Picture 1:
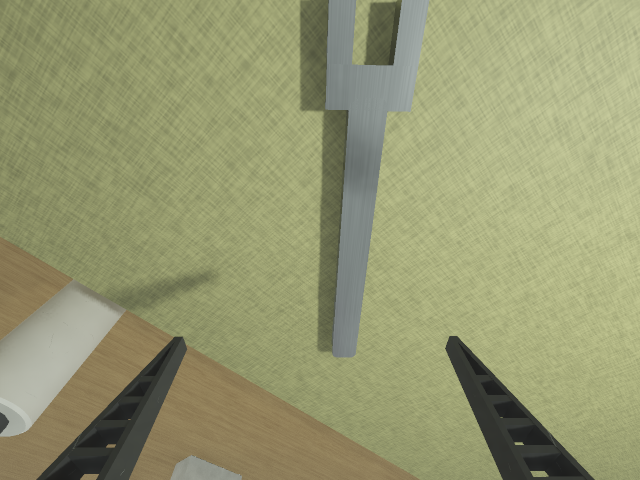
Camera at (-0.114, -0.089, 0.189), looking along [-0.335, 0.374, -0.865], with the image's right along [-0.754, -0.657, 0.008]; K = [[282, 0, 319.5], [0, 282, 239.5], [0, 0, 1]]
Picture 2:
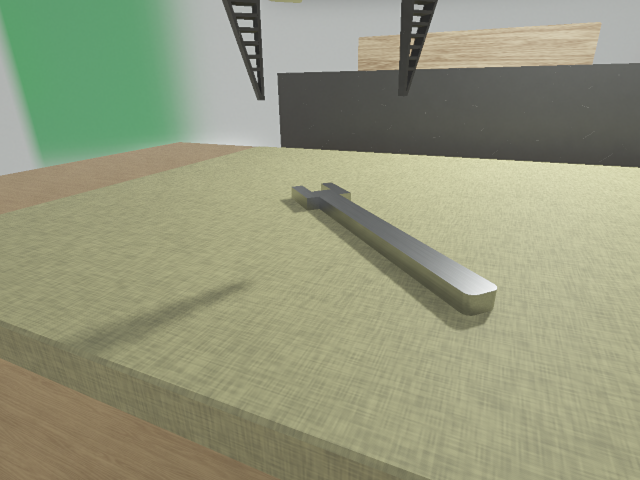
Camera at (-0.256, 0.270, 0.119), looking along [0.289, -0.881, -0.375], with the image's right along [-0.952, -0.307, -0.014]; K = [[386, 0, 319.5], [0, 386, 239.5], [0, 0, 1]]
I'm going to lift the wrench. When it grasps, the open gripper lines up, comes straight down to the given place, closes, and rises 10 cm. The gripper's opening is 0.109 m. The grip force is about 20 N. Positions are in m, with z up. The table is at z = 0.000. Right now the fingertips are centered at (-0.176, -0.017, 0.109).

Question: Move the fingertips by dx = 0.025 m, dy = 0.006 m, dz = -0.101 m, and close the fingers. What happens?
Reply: A finger hits the wrench on the way in.

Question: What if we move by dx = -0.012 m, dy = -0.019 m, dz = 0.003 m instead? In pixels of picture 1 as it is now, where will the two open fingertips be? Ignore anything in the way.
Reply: (233, 337) and (507, 336)

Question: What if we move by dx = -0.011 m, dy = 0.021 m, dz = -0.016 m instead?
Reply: (197, 349) and (413, 348)

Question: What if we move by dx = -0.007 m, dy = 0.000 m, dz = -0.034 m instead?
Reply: (222, 295) and (428, 295)

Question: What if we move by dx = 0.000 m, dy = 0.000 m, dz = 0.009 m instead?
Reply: (175, 362) and (456, 361)

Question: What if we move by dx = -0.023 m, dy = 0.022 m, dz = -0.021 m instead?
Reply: (221, 350) and (424, 349)

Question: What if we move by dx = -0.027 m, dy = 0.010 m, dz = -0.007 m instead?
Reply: (231, 366) and (457, 365)

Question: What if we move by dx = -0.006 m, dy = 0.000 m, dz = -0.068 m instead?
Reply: (238, 258) and (410, 259)

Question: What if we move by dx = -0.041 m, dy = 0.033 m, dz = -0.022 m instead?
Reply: (239, 373) and (428, 372)
